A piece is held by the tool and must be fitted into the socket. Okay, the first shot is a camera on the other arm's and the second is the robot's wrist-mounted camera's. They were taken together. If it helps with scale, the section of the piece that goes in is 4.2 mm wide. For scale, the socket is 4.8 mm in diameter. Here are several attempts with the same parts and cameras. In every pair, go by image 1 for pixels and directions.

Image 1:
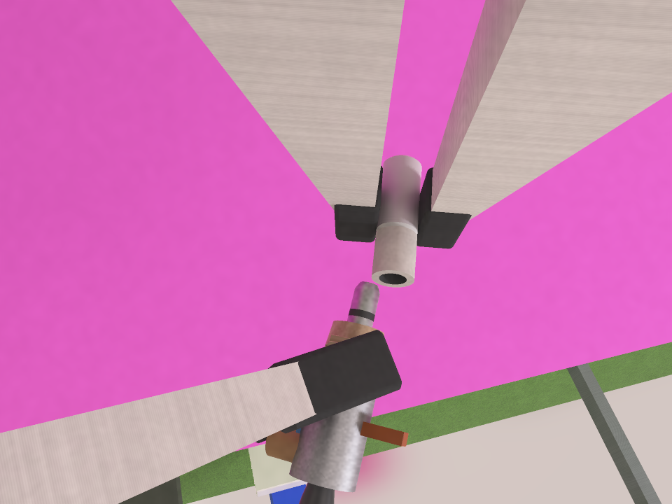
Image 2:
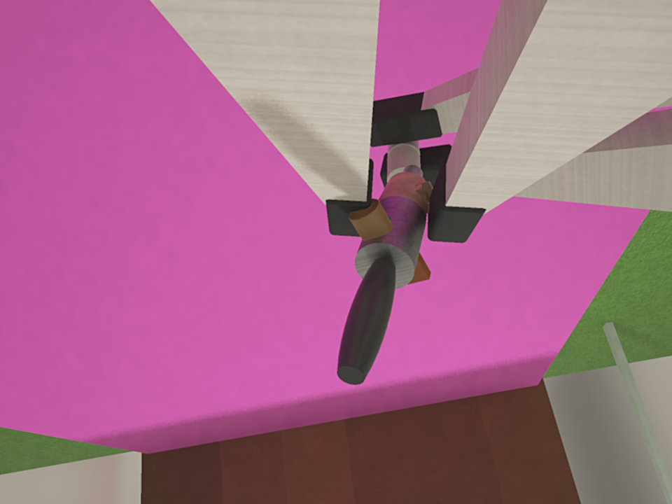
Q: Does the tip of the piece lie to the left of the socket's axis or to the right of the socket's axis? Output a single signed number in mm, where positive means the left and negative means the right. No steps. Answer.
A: +3.9
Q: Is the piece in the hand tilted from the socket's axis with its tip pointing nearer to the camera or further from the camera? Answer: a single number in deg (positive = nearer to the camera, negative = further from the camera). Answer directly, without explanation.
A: +9
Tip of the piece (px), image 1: [369, 284]
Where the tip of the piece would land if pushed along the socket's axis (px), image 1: [370, 269]
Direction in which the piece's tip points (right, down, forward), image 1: [0.24, -0.93, 0.27]
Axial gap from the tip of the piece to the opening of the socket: 2.7 mm

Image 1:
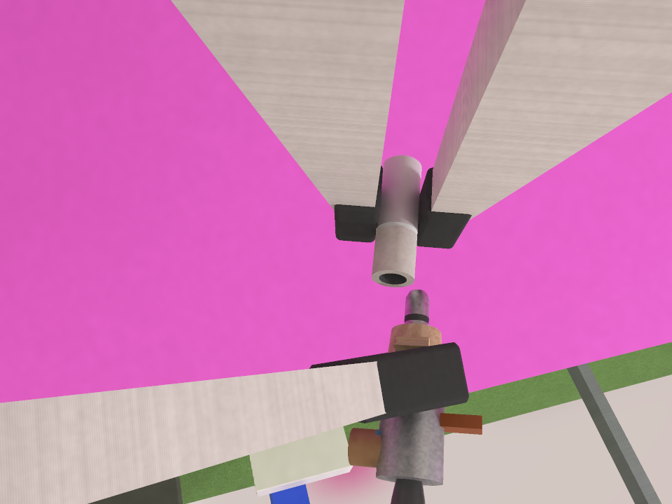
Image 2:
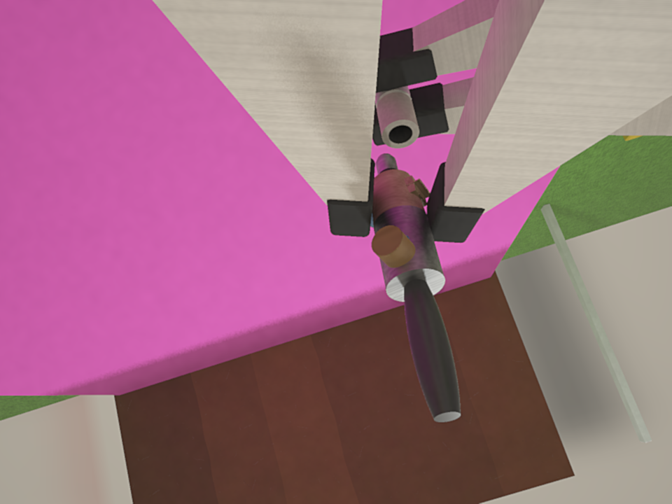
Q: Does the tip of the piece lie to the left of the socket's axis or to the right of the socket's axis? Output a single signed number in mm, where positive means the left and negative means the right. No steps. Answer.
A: -4.5
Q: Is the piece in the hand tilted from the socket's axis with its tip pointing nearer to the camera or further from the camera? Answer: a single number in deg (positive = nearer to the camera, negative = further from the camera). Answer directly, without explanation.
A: -2
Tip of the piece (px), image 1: [417, 292]
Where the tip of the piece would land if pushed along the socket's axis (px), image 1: [417, 291]
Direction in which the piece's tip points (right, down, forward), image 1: [0.11, -0.88, 0.46]
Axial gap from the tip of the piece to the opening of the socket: 0.2 mm

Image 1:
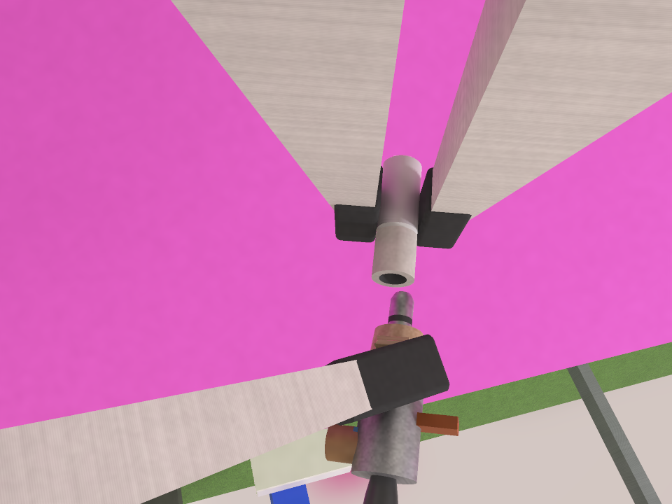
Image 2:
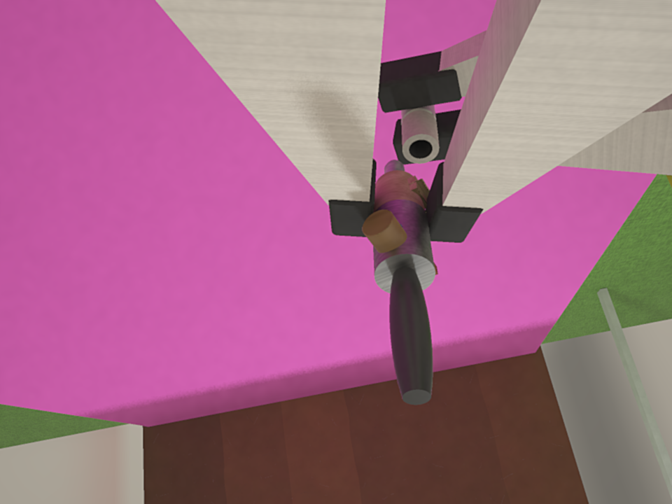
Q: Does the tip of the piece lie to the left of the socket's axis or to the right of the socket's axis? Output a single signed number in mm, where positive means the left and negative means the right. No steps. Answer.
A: -2.0
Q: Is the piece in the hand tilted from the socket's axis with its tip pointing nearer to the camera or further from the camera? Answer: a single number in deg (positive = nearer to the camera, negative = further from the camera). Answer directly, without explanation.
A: -3
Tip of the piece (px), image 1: [402, 294]
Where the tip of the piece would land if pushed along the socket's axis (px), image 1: [403, 293]
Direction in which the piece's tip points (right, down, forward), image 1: [0.15, -0.87, 0.47]
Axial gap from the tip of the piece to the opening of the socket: 0.2 mm
